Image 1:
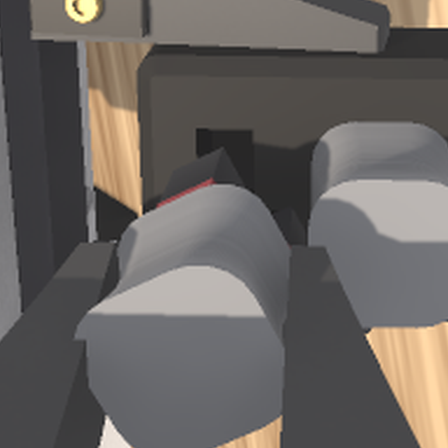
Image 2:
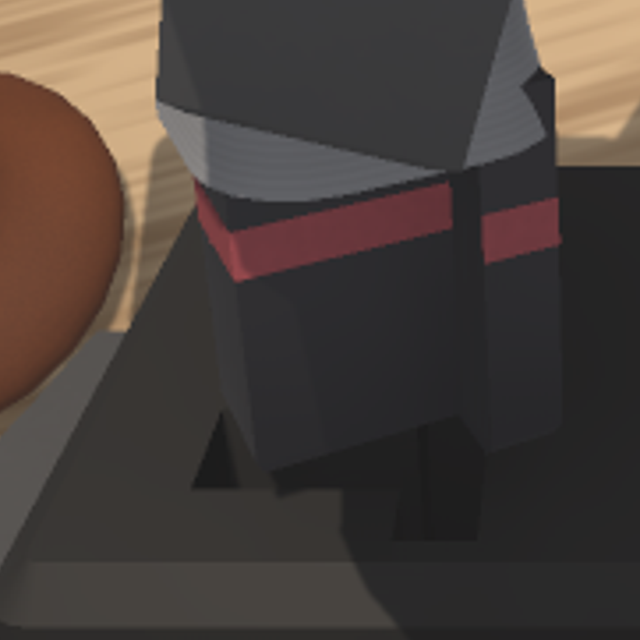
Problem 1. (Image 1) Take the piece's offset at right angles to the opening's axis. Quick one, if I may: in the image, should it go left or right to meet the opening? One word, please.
left

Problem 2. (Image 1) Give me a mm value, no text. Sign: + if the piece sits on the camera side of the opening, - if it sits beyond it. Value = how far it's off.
-1.7

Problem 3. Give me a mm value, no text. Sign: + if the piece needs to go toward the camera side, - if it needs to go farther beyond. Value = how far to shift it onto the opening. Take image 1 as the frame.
1.7

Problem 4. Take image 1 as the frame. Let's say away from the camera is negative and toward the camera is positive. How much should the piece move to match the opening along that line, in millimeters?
+1.7 mm

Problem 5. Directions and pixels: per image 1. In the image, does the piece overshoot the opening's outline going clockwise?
No.
